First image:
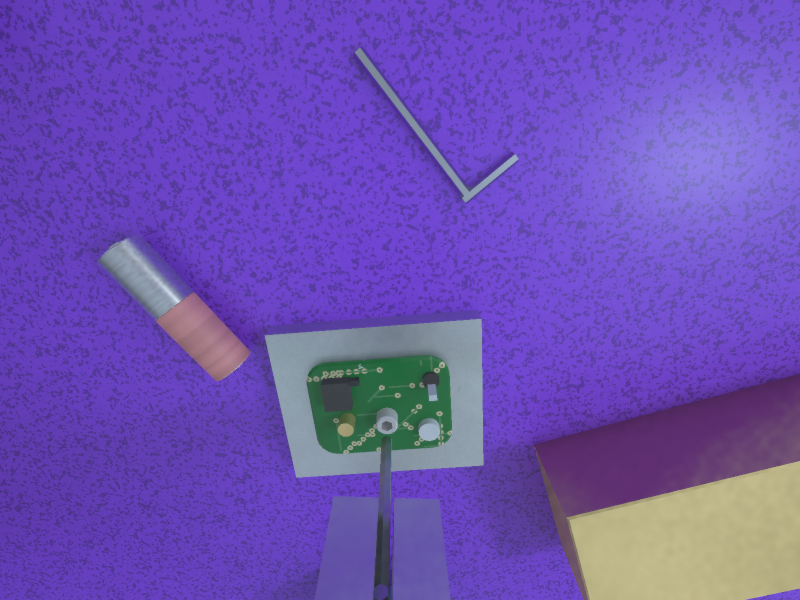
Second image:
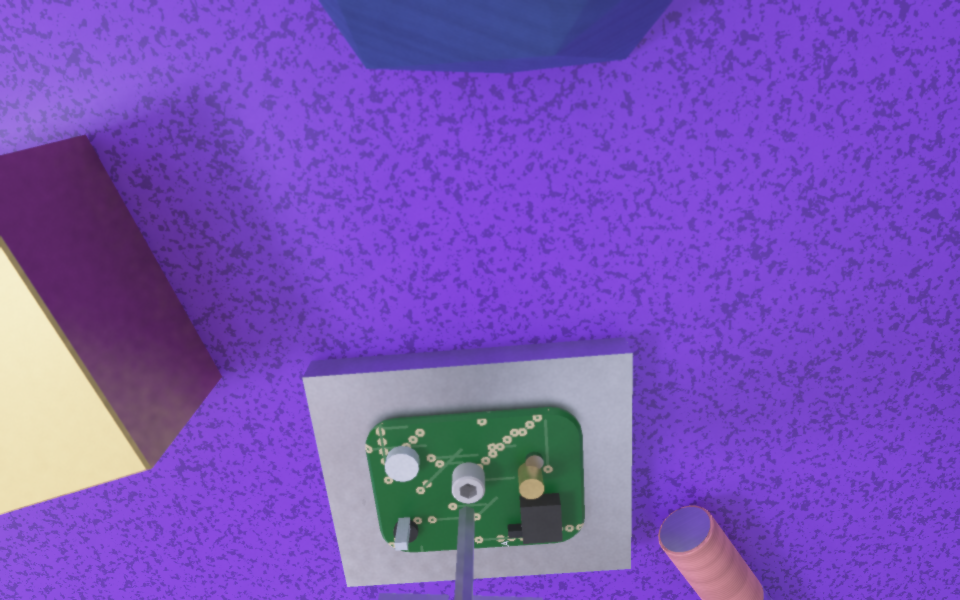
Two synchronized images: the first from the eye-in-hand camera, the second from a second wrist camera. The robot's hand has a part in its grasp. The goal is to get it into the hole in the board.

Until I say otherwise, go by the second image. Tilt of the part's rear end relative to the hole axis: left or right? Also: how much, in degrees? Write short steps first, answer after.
Tip at (466, 512)
20 mm back along its center line: (464, 588)
If it were straight, that would be at (464, 588)
The difference has a component of 0.8 px left
At about 5.61 px/mm, that's 0.8 / 5.61 = 0.1 mm
Its rear end leans asin(0.1 / 20) = 0° that way
So: 0 degrees

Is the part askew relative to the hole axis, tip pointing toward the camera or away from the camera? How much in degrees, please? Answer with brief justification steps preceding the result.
Tip at (466, 512)
20 mm back along its center line: (464, 588)
If it were straight, that would be at (464, 588)
The difference has a component of 0.2 px toward the camera
At about 4.23 px/mm, that's 0.2 / 4.23 = 0.0 mm
Its rear end leans asin(0.0 / 20) = 0° that way
So: 0 degrees
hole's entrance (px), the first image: (386, 426)
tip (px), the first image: (386, 439)
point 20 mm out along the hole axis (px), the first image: (384, 469)
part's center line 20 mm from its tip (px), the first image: (385, 488)
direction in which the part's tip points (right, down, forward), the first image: [-0.01, -0.37, 0.93]
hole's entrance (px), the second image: (468, 491)
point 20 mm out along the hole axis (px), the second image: (466, 560)
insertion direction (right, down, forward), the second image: [0.00, -0.38, 0.93]
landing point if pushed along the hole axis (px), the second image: (467, 490)
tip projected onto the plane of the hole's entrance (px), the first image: (387, 426)
